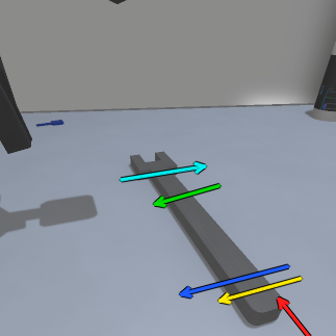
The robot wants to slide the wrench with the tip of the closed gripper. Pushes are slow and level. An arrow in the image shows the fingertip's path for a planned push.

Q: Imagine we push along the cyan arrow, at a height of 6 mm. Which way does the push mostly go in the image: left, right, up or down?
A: right

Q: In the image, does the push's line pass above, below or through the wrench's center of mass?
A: Above it

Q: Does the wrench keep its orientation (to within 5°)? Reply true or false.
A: false
